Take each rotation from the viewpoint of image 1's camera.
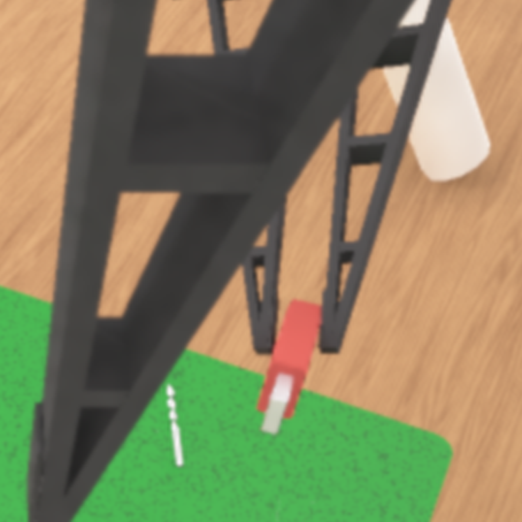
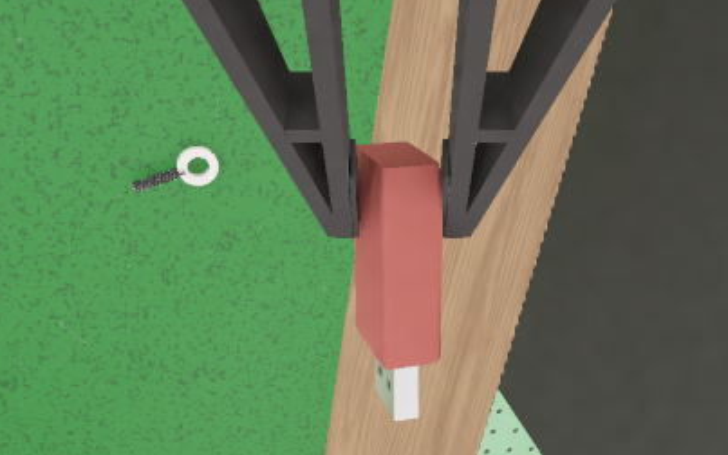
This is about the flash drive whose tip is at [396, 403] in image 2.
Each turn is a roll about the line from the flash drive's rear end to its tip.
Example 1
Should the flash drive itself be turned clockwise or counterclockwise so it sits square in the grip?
Counterclockwise
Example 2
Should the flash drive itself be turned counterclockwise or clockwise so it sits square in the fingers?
Counterclockwise
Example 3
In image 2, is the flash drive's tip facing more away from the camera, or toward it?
Away
